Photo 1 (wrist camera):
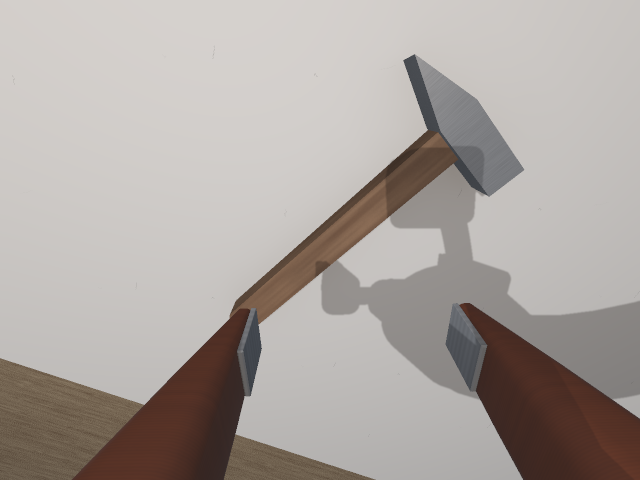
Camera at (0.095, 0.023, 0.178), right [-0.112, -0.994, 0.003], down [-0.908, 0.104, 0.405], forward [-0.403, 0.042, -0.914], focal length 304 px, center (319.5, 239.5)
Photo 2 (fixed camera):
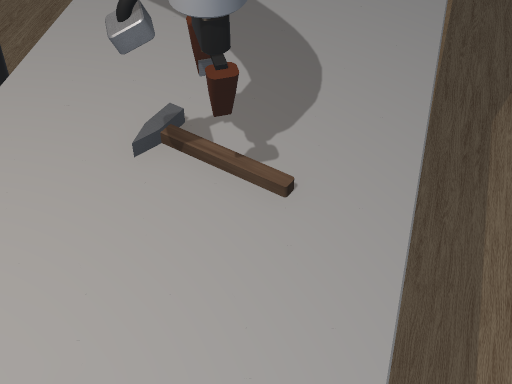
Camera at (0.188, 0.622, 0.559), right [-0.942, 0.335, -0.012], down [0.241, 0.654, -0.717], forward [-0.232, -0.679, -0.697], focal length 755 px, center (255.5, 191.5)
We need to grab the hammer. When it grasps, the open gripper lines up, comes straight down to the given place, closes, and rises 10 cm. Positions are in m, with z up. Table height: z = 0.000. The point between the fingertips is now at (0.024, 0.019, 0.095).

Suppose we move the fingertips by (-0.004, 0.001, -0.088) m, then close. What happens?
It's held firmly, and lifts cleanly.
